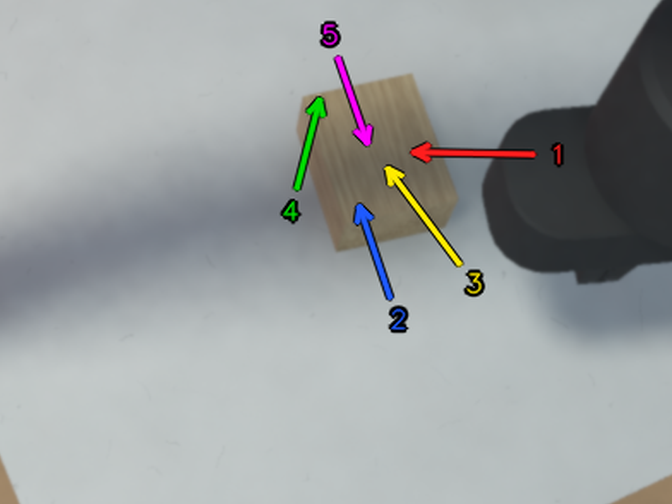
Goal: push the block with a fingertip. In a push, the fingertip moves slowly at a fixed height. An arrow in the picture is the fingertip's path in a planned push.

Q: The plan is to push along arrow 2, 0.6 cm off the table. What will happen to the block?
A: It slides, and turns clockwise by about 10° (seen from above).
